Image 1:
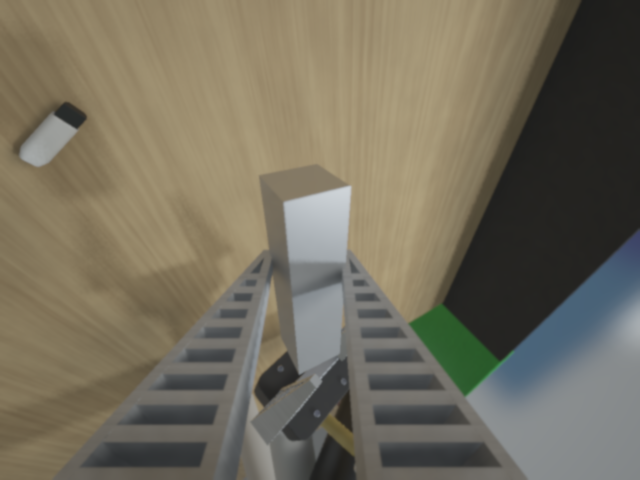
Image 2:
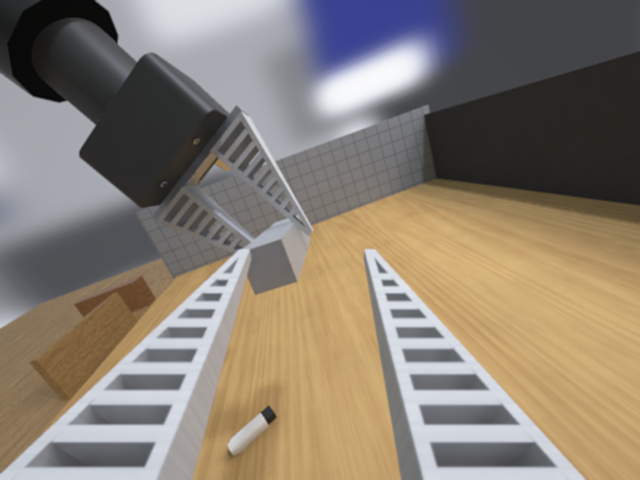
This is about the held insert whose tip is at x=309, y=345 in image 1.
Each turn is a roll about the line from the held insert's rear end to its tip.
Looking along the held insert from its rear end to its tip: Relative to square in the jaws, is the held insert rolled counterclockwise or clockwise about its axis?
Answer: Counterclockwise

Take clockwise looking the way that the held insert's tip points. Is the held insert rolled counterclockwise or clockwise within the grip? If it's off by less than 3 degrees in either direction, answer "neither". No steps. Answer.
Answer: Counterclockwise

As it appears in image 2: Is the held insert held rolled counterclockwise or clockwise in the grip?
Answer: Clockwise
